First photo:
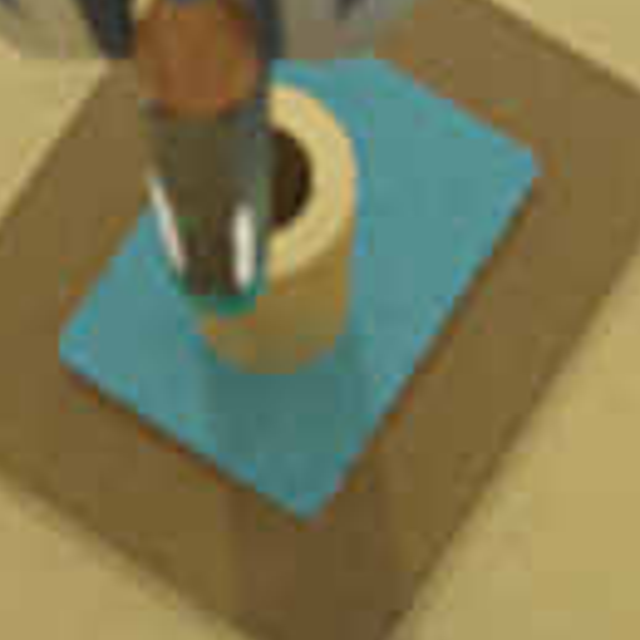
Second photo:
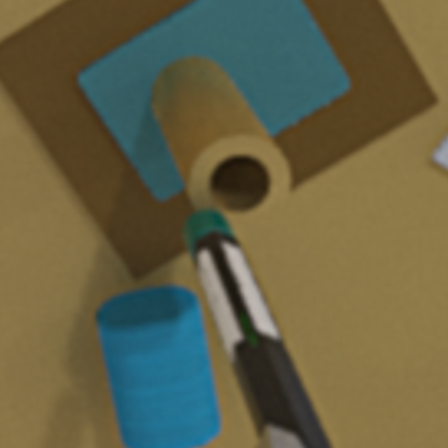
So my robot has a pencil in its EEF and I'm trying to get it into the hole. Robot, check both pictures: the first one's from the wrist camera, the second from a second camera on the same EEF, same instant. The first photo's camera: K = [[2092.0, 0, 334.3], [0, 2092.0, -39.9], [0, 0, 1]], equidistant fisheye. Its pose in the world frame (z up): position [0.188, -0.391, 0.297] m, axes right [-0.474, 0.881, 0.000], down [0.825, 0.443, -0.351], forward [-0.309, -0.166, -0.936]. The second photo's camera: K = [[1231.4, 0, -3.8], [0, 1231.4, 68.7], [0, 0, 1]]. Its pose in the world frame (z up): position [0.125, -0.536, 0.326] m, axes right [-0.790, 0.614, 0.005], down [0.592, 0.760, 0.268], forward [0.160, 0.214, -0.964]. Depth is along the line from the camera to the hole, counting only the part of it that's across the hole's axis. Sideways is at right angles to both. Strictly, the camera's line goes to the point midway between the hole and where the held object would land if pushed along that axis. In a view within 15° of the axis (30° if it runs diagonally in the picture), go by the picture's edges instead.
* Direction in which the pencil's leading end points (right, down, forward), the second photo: [-0.02, -0.32, 0.95]
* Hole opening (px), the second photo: (239, 183)
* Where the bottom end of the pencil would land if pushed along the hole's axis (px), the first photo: (222, 278)
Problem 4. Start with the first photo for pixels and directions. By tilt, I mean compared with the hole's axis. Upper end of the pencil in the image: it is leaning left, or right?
right
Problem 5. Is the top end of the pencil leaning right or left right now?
Right
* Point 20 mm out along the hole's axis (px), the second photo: (259, 218)
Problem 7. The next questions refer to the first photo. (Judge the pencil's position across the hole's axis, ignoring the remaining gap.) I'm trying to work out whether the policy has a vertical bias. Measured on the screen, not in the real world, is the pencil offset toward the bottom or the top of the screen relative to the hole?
Bottom
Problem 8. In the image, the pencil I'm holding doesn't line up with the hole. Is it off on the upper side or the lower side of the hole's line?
lower
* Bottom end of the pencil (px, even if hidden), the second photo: (206, 228)
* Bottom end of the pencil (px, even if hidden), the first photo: (220, 271)
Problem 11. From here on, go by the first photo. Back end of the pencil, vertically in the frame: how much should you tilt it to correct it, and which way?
2°, up
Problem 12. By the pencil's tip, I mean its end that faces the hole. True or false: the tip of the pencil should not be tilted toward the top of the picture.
True
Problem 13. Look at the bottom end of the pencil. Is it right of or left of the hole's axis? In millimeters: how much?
3.3 mm left
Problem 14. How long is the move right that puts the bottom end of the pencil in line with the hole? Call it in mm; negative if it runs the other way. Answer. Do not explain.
3.3
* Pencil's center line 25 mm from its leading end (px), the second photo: (228, 283)
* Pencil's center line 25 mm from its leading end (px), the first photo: (215, 227)
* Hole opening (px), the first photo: (254, 178)
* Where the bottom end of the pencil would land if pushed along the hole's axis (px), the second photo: (203, 222)
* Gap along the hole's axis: 3.7 mm
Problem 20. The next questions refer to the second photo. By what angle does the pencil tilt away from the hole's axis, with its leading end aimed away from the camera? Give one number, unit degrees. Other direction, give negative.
-3
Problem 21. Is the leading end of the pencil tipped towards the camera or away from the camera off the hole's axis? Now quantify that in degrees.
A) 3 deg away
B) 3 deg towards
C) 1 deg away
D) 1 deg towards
B
